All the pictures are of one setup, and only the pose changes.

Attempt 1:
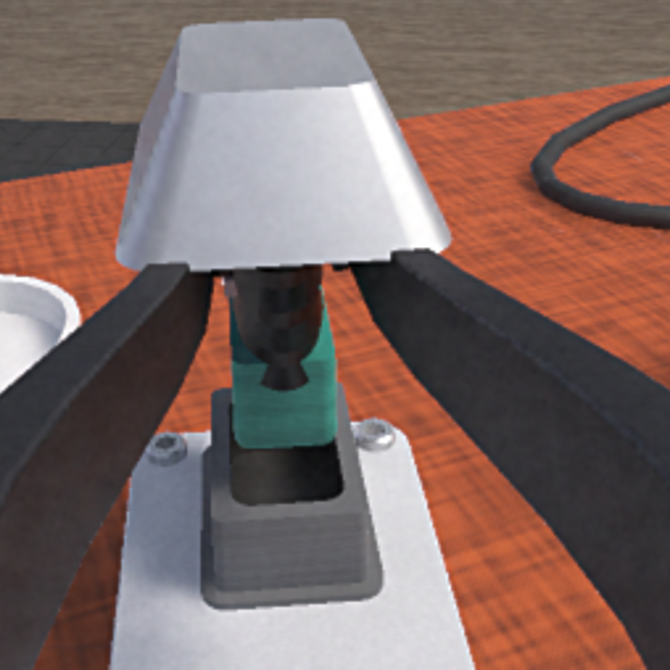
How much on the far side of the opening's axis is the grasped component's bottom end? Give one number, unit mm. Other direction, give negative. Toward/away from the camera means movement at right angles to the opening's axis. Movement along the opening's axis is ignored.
0.0
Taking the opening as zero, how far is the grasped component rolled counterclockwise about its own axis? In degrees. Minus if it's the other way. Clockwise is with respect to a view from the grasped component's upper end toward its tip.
0
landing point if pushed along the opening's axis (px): (283, 444)

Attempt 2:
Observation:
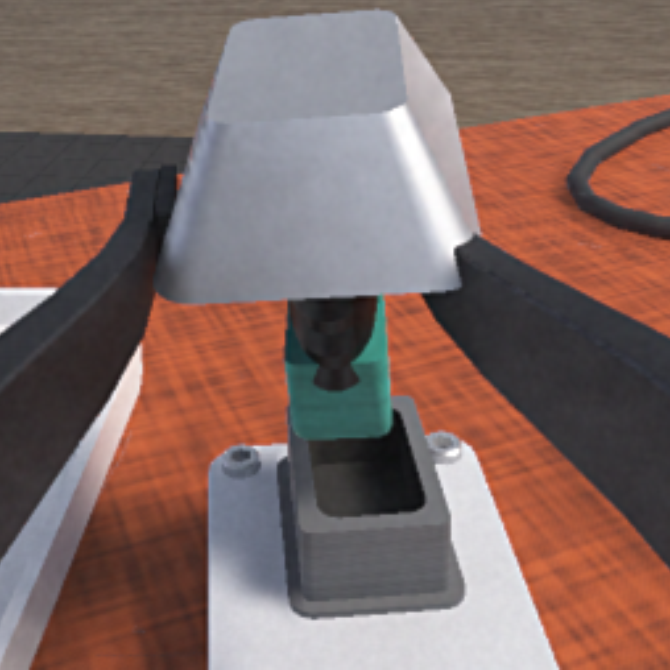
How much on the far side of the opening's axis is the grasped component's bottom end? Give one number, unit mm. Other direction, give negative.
-0.3
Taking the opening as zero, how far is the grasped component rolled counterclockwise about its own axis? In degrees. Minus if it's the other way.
-7
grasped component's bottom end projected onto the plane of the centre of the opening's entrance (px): (344, 458)

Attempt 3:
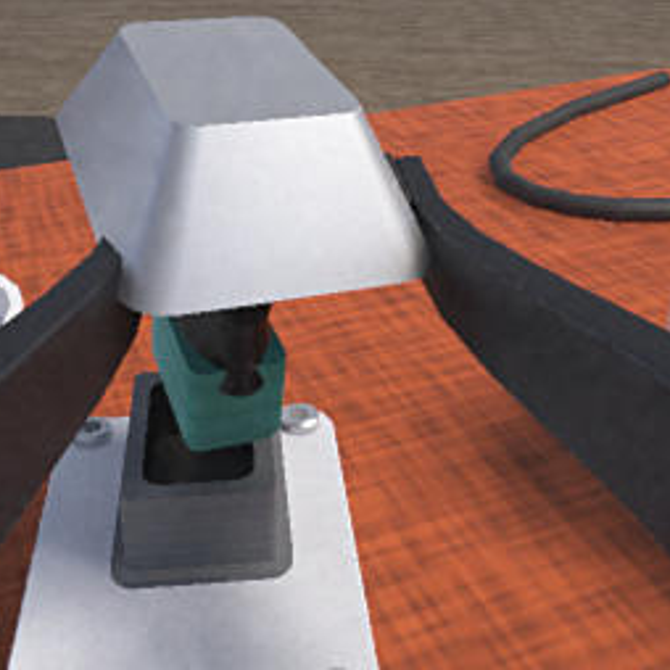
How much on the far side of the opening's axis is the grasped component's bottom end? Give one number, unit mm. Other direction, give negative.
+0.9
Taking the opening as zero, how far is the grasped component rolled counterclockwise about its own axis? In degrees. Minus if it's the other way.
+16
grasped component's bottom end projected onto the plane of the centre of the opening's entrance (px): (214, 421)

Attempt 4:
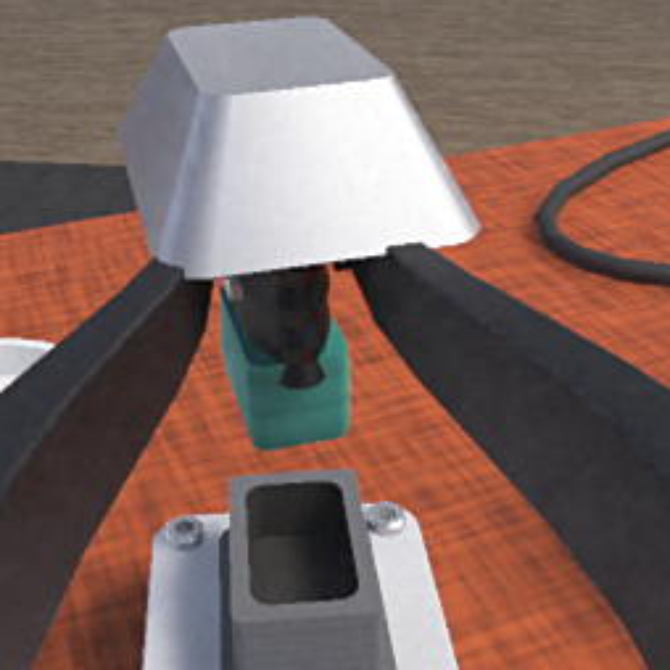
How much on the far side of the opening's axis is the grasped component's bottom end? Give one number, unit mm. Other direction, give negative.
-1.8
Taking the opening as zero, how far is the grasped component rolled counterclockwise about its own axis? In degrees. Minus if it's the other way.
+10
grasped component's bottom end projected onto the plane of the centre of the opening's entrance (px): (288, 546)
